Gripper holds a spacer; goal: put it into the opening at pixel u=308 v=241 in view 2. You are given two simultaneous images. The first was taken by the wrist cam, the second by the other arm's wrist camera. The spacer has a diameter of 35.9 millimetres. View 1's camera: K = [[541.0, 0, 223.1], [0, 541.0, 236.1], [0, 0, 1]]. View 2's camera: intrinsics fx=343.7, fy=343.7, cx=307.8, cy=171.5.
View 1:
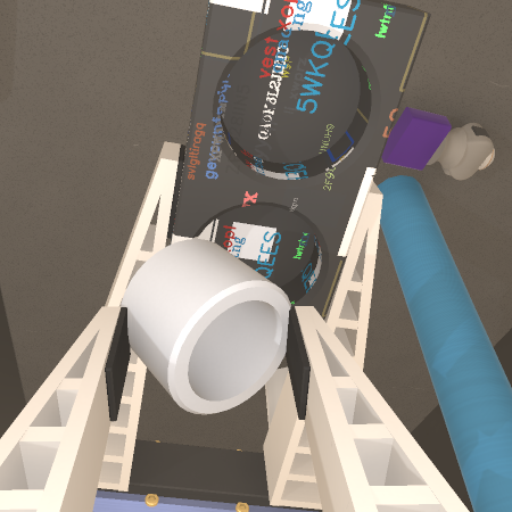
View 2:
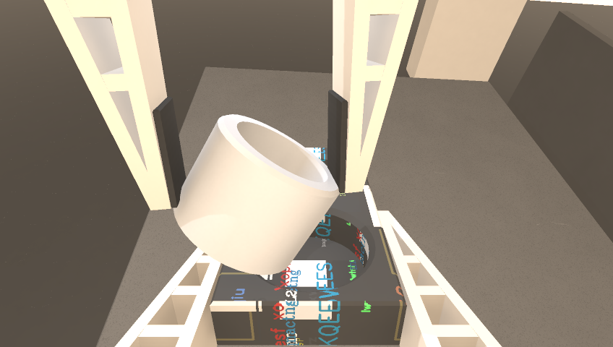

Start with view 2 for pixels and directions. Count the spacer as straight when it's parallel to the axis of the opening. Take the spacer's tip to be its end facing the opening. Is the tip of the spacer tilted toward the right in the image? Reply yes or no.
no
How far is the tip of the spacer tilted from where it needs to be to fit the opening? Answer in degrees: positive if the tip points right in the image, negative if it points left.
-33°
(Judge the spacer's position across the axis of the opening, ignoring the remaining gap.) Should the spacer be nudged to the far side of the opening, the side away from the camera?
Yes
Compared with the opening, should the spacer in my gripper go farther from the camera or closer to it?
It should go farther from the camera.
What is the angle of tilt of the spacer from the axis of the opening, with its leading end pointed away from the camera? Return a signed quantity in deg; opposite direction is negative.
-5
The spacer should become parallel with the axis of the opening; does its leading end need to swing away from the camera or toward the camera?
Away
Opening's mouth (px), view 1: (257, 266)
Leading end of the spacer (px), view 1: (181, 300)
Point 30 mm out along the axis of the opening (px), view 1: (266, 336)
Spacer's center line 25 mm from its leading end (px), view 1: (236, 350)
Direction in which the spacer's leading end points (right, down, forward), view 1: [-0.56, -0.38, 0.73]
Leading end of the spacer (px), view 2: (237, 226)
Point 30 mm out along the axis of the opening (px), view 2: (309, 153)
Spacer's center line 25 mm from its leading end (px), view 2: (282, 152)
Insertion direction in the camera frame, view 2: [0.00, 0.88, 0.47]
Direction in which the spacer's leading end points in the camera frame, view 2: [-0.53, 0.80, 0.27]
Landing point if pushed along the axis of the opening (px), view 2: (240, 256)
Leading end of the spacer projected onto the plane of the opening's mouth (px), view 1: (183, 277)
